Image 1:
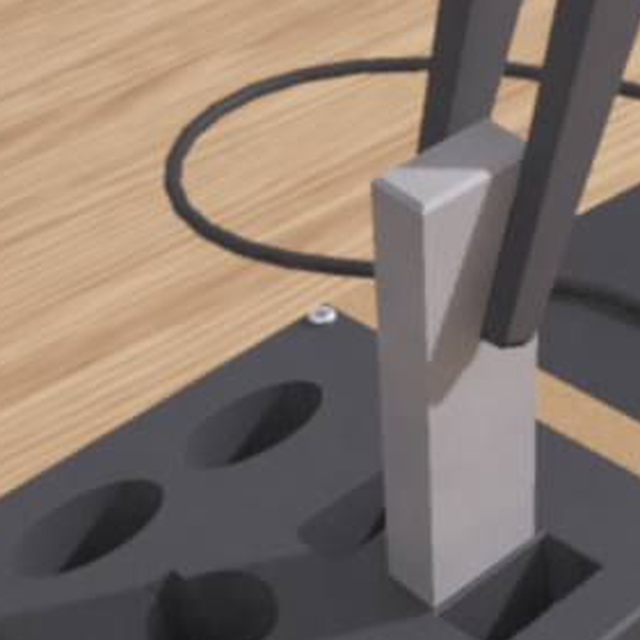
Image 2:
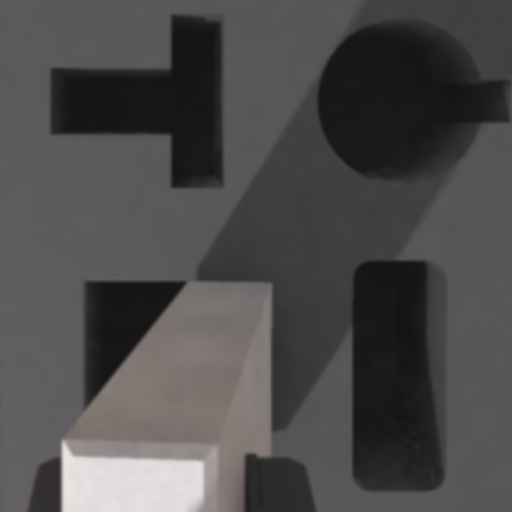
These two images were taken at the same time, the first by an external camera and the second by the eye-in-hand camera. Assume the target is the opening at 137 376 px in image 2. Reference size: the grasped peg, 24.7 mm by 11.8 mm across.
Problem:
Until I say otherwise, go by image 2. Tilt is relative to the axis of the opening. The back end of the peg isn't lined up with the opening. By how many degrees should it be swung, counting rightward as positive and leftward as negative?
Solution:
+7°

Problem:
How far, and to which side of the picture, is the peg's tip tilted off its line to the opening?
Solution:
7° to the right

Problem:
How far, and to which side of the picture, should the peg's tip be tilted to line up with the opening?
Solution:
7° to the left

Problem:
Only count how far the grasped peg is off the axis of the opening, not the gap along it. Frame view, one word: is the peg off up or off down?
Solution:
up

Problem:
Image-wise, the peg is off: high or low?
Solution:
High

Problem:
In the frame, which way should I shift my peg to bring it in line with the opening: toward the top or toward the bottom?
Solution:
bottom

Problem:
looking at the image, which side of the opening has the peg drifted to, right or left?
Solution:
right
